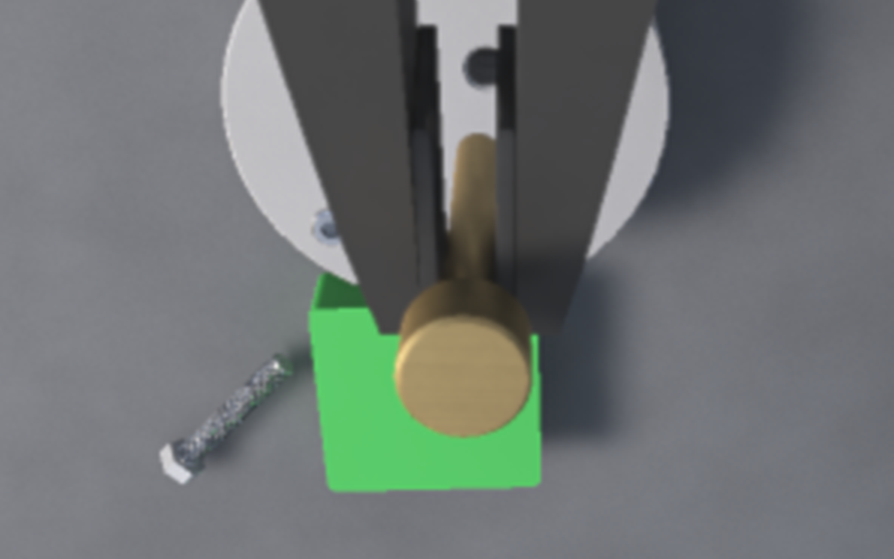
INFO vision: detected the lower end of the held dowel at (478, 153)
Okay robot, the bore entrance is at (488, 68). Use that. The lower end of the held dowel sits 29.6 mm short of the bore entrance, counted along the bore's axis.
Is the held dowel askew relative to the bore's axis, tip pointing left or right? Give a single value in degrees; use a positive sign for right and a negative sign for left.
0

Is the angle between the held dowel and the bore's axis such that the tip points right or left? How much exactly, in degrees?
0°

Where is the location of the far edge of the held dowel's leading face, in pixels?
(477, 174)

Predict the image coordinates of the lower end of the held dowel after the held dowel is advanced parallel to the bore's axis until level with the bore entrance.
(482, 73)

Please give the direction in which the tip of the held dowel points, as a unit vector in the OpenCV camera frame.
[0.00, -0.40, 0.92]

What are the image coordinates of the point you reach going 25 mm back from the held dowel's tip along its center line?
(473, 225)

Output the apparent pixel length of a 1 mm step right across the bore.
6.4

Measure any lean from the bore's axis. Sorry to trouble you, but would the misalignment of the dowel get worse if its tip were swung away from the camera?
Yes

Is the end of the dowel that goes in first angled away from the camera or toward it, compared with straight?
away

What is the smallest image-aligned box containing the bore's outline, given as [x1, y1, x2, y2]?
[466, 48, 509, 88]
